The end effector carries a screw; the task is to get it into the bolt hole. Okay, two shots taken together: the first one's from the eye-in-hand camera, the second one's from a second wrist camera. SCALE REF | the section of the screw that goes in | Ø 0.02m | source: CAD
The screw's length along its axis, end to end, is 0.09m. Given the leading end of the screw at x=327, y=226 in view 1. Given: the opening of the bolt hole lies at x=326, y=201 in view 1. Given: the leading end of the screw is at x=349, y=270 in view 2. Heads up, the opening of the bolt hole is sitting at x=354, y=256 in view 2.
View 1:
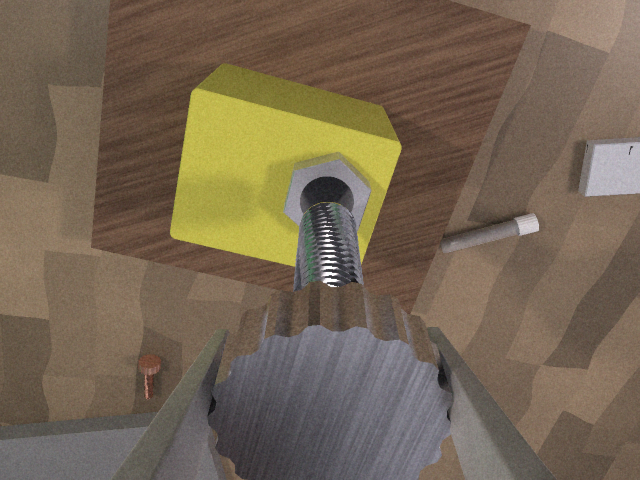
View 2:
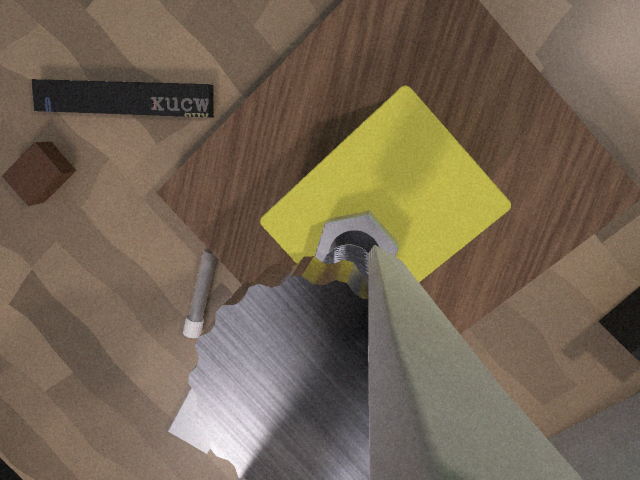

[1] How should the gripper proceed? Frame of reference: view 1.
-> It's lined up and straight, so push it straight in.
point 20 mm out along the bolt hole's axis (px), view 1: x=327, y=224
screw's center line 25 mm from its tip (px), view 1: x=328, y=261
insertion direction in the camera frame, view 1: [0.00, -0.45, 0.89]
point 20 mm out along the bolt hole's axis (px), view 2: x=350, y=269
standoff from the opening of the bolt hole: 21.3 mm
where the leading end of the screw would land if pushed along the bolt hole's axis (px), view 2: x=353, y=255
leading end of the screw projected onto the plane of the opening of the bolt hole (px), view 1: x=327, y=202
